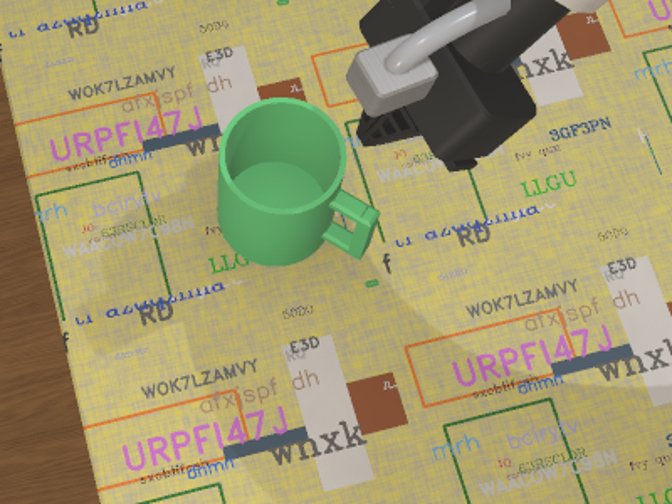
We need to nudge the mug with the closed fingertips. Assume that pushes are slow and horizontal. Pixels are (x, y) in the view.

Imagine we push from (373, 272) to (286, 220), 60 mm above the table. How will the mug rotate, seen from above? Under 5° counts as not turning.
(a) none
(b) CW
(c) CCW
b
